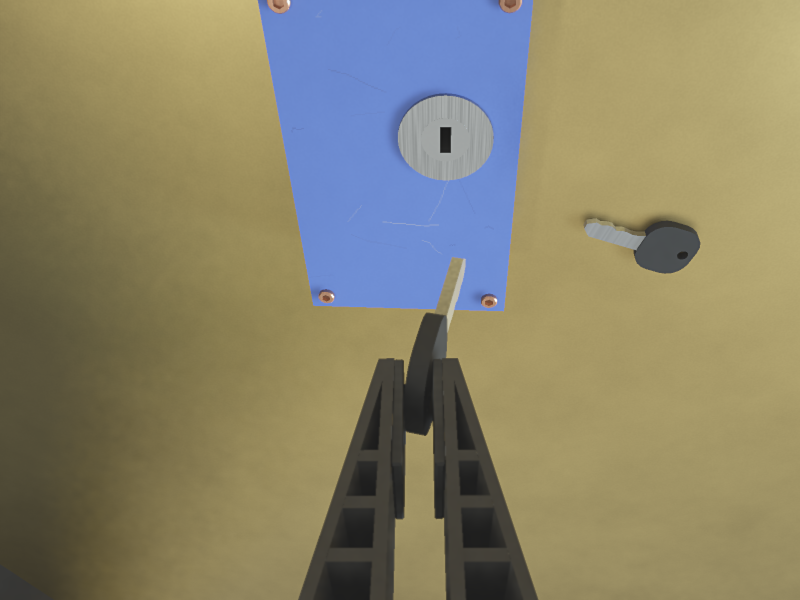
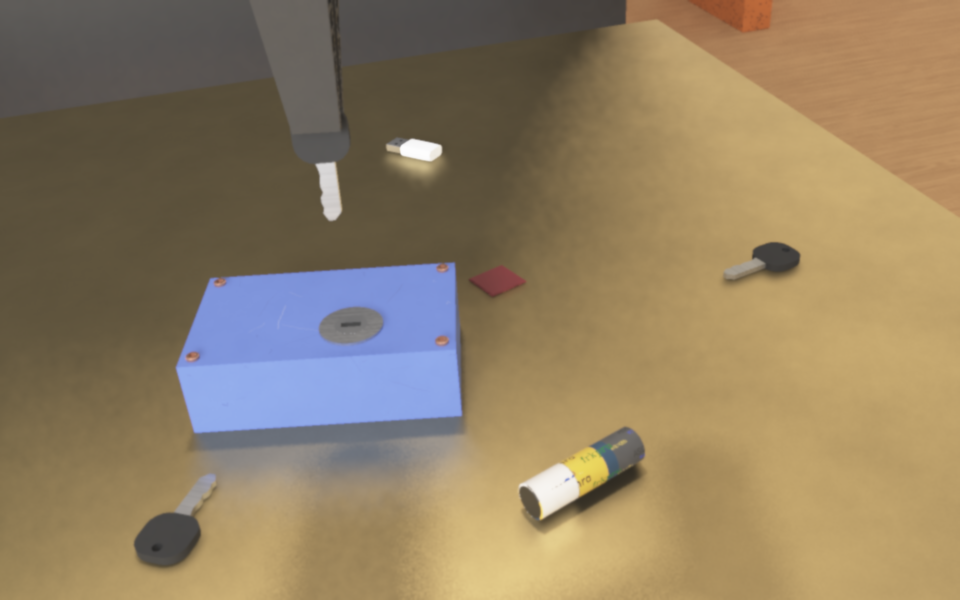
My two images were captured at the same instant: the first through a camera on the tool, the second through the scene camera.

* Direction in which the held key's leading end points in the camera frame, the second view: [0.08, 0.92, 0.39]
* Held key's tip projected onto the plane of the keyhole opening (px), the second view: (350, 331)
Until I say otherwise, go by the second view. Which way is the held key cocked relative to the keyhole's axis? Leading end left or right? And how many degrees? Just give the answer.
Left, 1 deg
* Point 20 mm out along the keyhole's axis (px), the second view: (344, 283)
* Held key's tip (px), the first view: (459, 261)
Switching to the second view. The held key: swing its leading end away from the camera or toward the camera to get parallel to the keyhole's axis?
Away
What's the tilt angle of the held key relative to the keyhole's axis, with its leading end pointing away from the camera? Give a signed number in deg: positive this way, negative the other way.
-10
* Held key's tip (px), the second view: (332, 219)
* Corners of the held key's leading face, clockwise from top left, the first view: (454, 257), (465, 258), (465, 266), (454, 264)
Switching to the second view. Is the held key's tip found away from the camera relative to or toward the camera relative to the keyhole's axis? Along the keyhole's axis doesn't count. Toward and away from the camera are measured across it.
Toward
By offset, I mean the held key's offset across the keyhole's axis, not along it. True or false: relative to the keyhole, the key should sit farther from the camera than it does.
True
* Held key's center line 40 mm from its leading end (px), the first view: (418, 403)
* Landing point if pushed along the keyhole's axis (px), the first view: (463, 139)
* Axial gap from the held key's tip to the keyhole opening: 52 mm
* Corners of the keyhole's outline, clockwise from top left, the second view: (341, 322), (361, 321), (360, 326), (340, 327)
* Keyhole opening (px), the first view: (445, 140)
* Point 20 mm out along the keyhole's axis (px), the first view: (442, 181)
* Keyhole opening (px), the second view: (350, 324)
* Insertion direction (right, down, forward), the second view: [0.06, 0.84, 0.54]
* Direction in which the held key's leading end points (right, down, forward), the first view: [0.24, -0.69, 0.68]
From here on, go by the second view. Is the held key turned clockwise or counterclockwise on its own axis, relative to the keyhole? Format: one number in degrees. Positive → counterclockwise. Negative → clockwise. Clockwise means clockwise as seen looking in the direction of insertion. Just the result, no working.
0
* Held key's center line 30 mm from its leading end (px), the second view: (321, 141)
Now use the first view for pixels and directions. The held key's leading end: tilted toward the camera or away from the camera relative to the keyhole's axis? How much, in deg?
Toward, 1 deg
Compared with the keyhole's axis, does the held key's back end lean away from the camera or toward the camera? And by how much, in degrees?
Away, 1 deg
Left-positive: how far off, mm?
-5 mm
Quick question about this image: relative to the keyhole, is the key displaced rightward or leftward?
It's displaced rightward.
